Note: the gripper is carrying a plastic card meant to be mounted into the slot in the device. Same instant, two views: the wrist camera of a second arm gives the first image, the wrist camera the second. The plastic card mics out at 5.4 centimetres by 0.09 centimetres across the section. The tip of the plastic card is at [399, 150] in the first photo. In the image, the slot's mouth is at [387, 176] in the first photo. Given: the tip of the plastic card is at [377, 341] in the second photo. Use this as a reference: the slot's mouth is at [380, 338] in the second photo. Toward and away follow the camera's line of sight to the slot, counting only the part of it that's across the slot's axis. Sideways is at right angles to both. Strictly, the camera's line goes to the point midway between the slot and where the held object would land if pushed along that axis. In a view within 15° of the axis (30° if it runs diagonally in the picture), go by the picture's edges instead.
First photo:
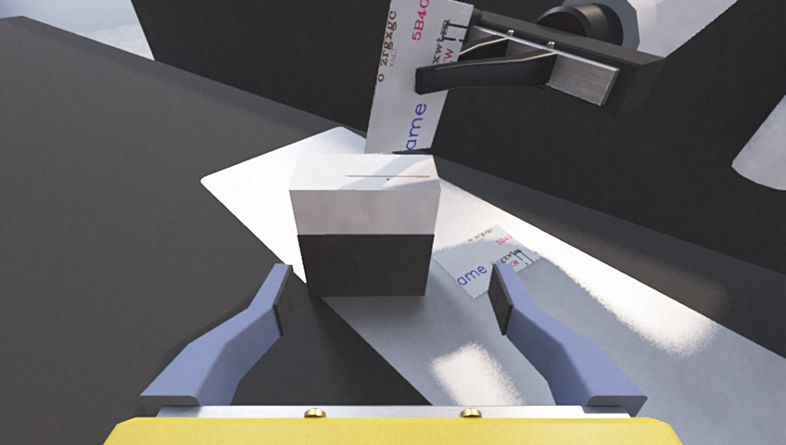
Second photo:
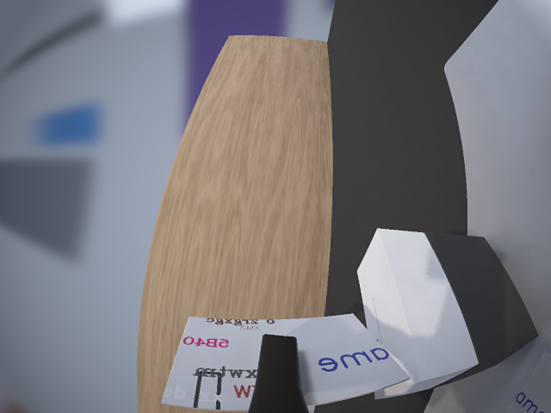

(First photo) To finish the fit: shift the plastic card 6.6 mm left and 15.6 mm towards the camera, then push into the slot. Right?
Not yet. Tilt the plastic card's rear end 10° left and 4° towards the camera, pivoting on its tip. Twist it 31° clockwise, as seen from its rear end. Then make that move, and push it straight in.
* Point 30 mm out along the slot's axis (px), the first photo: [389, 133]
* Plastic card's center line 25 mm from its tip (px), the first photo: [408, 113]
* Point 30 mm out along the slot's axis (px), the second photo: [327, 339]
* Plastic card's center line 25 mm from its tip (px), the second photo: [327, 351]
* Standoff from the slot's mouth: 10.1 mm
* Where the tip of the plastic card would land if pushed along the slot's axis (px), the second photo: [396, 340]
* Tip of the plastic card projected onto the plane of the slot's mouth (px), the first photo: [398, 163]
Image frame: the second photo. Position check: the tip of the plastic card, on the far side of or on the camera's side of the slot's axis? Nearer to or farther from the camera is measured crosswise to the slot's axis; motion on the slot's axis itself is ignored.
Camera's side
